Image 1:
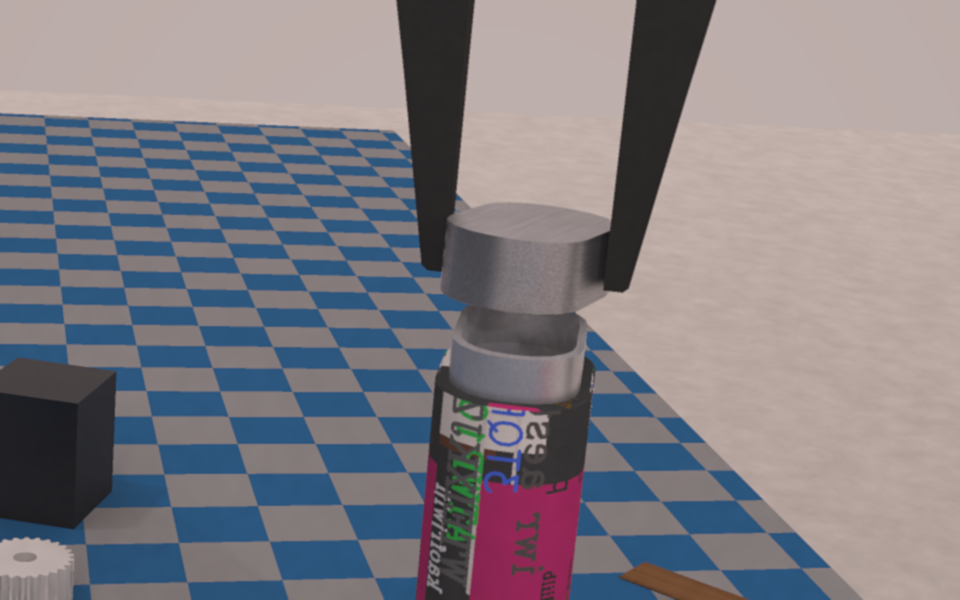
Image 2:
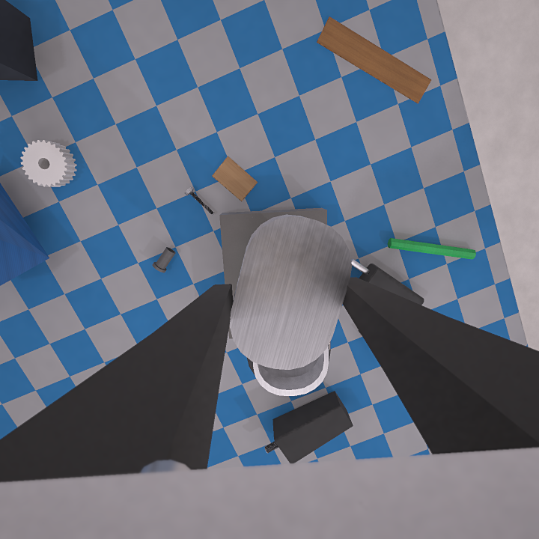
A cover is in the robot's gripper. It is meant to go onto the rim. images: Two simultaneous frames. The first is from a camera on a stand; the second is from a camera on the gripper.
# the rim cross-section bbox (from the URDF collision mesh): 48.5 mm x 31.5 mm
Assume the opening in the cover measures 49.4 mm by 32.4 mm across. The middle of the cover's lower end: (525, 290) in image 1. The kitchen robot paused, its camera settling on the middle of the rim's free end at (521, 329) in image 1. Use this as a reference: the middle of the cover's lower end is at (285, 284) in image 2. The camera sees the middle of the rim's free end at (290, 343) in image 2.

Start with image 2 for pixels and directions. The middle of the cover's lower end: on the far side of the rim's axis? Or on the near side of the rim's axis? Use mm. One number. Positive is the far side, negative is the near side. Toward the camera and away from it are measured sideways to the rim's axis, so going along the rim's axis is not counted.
-25.7
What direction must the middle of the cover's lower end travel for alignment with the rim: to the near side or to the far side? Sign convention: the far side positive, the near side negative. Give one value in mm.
+25.7
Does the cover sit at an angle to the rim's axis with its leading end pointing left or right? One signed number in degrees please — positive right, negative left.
-2
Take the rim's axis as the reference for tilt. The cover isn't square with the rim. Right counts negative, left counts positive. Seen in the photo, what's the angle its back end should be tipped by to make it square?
2°
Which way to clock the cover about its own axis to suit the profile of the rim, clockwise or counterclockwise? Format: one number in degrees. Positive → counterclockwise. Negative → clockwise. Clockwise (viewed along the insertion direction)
+17
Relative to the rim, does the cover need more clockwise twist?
No.
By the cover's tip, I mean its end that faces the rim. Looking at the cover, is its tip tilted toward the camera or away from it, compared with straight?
away
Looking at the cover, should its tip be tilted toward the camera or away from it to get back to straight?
toward
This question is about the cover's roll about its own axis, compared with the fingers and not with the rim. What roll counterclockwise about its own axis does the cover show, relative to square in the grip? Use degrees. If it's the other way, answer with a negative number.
-17
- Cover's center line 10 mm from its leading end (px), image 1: (530, 252)
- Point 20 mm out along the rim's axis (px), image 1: (529, 249)
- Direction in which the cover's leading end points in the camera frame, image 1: [-0.11, 0.97, 0.23]
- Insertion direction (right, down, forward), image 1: [-0.09, 0.96, 0.27]
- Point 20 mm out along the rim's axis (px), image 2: (295, 367)
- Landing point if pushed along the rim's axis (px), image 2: (284, 282)
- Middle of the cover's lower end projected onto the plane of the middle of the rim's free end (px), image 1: (524, 300)
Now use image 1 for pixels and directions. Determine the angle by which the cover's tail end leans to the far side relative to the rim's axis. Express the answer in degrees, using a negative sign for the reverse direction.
+3
